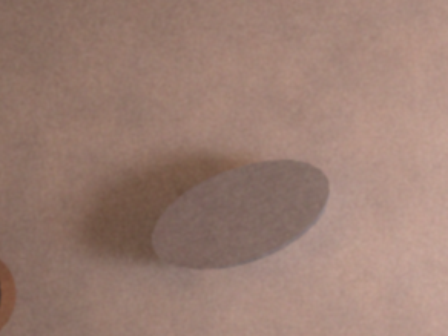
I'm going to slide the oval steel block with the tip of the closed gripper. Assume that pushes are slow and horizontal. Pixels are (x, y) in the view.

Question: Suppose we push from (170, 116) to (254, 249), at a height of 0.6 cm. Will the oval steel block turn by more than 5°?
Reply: Yes.
